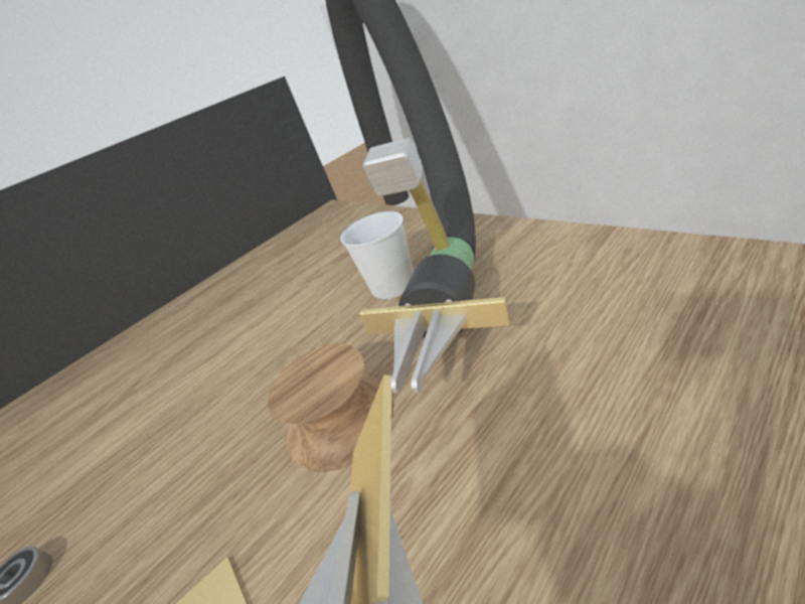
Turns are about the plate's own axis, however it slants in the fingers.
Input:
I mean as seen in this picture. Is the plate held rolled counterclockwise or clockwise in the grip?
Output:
Clockwise
